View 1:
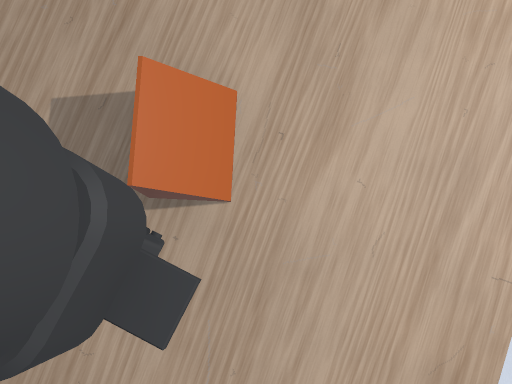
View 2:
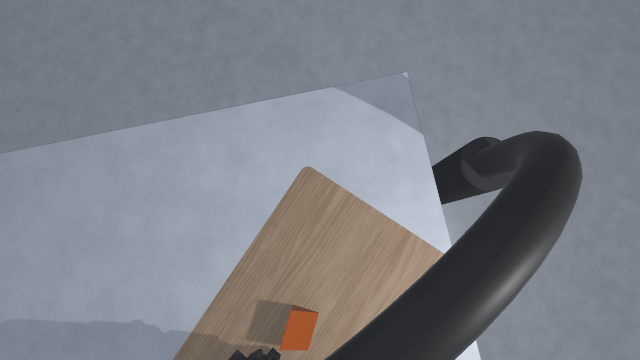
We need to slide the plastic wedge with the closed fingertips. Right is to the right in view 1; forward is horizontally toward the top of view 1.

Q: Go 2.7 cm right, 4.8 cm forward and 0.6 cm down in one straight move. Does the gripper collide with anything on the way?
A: Yes
